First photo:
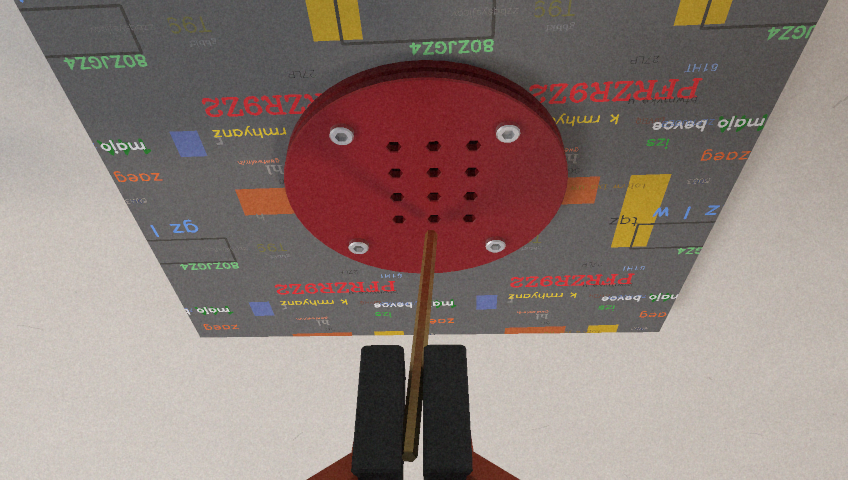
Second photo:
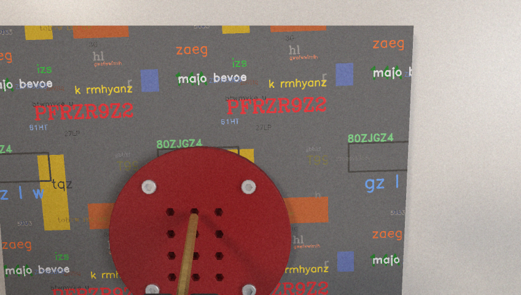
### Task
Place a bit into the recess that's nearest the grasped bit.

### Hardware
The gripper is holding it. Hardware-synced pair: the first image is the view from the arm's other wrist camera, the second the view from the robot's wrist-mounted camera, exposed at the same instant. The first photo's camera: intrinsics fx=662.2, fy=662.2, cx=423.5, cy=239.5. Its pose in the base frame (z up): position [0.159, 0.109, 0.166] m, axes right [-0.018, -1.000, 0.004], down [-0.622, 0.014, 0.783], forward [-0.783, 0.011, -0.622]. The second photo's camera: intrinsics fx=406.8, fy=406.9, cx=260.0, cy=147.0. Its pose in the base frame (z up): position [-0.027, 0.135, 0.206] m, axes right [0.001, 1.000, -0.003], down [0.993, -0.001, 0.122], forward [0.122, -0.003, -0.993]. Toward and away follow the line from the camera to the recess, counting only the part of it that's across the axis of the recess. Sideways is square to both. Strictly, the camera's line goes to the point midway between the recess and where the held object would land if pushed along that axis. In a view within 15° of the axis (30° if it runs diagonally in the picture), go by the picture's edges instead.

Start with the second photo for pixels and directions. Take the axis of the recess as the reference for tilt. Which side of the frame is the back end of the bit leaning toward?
Right
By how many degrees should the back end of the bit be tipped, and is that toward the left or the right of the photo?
11°, toward the left.
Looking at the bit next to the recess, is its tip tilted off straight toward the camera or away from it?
Its tip is tilted off toward the camera.
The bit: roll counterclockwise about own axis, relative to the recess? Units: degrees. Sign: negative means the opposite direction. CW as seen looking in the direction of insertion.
0
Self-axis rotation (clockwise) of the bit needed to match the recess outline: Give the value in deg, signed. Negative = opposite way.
0
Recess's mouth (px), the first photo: [434, 219]
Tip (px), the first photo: [431, 234]
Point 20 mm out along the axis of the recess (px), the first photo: [435, 278]
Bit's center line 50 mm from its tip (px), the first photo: [417, 371]
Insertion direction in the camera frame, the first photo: [0.00, -0.78, 0.62]
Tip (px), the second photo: [194, 216]
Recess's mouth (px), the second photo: [194, 212]
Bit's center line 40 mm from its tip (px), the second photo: [182, 289]
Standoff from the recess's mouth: 5.3 mm
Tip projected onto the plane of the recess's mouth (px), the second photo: [196, 212]
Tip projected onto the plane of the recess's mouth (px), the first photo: [431, 219]
